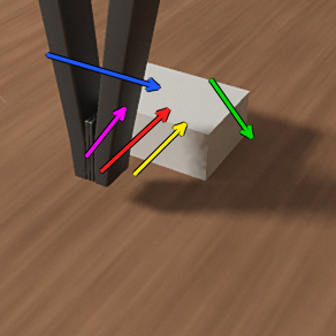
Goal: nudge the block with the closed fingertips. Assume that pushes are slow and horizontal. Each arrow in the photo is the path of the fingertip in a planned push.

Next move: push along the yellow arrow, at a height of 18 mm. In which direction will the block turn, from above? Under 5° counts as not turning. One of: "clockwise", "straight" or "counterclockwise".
counterclockwise
